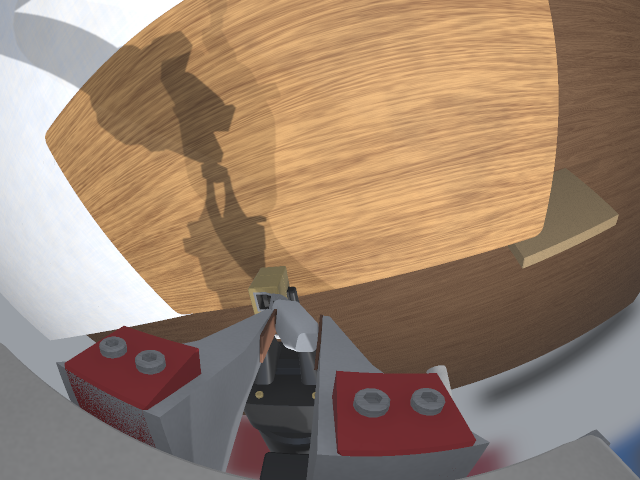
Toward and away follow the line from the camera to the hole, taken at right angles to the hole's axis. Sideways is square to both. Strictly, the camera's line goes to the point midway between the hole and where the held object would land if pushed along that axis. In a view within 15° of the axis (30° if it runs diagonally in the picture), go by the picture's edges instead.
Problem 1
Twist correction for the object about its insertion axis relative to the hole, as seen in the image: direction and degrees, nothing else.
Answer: counterclockwise 22°

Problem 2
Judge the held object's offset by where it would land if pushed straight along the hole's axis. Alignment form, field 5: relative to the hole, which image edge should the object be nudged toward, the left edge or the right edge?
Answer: Left edge

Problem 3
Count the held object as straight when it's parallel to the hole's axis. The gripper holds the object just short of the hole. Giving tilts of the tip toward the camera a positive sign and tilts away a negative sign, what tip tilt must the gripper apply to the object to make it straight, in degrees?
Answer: +19°

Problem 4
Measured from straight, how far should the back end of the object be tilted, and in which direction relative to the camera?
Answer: 19°, away from the camera

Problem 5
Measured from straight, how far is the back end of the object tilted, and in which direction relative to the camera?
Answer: 19°, toward the camera

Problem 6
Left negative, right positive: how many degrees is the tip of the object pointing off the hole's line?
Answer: -20°

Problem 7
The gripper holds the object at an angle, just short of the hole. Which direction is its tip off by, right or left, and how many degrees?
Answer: Left, 20 degrees

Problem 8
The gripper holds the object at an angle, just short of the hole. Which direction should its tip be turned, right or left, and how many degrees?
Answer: Right, 20 degrees

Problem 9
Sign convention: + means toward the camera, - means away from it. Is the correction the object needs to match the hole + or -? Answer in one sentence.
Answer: The correction is -.
